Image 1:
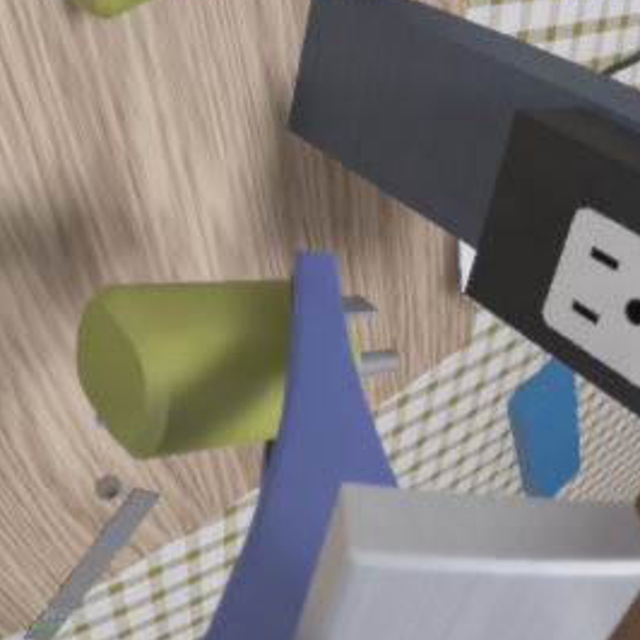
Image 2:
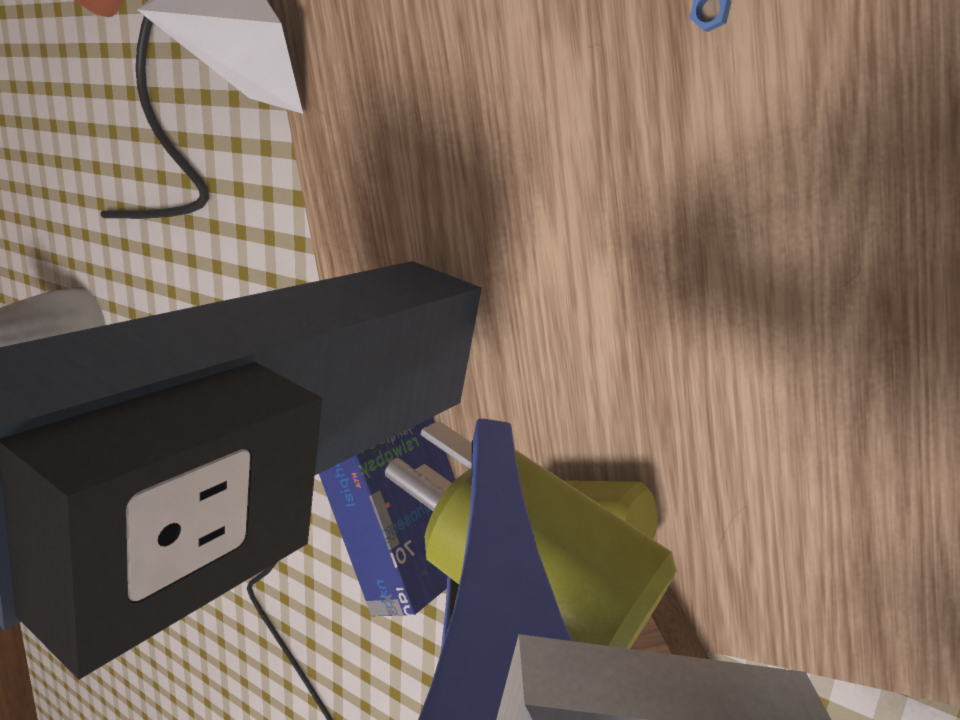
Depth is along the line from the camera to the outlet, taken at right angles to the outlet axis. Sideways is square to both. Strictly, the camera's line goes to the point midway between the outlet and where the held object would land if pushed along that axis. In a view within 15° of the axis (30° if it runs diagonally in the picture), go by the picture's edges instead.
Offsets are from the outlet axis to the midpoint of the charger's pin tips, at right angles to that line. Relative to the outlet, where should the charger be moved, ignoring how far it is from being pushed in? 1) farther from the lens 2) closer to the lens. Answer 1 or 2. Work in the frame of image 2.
2
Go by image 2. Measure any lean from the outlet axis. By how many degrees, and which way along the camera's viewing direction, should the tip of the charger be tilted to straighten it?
6° away from the camera
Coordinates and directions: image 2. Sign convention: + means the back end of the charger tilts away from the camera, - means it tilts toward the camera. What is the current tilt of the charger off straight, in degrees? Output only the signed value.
+6
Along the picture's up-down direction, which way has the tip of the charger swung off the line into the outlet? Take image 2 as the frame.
Upward
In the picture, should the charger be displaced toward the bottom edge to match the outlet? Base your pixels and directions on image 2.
Yes
